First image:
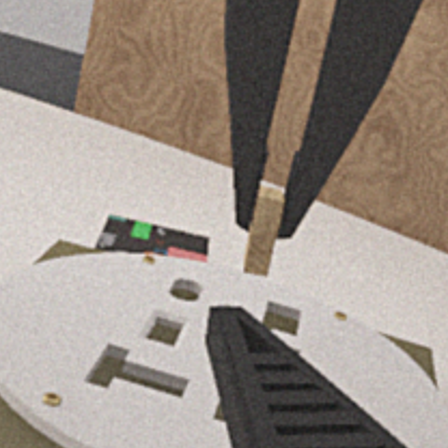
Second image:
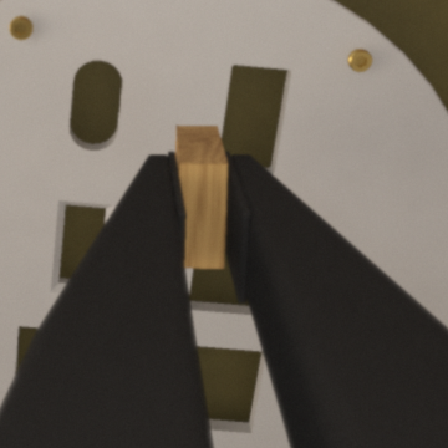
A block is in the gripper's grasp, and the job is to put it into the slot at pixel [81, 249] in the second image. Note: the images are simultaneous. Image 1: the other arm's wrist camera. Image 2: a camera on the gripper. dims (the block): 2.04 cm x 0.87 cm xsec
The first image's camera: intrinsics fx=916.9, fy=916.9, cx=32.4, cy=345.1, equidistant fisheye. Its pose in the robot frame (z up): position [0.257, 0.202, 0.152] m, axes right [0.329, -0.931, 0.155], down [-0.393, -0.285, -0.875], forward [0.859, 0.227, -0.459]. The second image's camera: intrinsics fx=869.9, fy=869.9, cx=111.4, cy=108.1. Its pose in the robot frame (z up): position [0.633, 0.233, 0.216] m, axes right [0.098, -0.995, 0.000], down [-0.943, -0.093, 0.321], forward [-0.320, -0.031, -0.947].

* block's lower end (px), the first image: (255, 267)
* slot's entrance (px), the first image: (166, 327)
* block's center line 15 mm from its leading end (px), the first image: (263, 226)
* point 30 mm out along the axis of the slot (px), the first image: (186, 244)
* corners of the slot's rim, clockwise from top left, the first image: (158, 311), (186, 319), (174, 344), (144, 335)
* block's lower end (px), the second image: (195, 171)
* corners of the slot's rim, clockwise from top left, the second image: (65, 207), (106, 211), (97, 289), (58, 286)
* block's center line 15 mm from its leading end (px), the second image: (199, 194)
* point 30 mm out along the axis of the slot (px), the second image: (77, 316)
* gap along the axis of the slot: 18 mm
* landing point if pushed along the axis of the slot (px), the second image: (188, 141)
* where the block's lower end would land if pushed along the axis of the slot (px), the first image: (242, 313)

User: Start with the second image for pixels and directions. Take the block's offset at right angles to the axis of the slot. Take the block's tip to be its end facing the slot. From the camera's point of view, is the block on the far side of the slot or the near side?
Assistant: The near side

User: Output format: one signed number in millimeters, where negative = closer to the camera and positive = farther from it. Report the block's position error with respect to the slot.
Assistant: -27

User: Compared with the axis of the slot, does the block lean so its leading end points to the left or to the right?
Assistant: right

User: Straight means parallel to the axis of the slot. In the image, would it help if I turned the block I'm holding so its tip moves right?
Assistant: No

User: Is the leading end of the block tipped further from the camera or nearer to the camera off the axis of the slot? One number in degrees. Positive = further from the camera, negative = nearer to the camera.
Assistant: 5

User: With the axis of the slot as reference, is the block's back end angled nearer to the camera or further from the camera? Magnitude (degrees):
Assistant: 5° nearer

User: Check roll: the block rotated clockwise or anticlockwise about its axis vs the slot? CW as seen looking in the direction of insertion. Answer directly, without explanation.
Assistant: anticlockwise

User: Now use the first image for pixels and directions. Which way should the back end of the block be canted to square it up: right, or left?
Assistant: It should be canted right.

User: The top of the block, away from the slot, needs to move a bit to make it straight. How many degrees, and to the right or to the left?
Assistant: 3° to the right

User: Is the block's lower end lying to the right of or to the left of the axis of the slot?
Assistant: right

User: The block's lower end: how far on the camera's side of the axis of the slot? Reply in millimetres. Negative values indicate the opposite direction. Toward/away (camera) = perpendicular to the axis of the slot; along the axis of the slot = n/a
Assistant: -29

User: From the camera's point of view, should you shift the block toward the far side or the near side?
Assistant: The near side
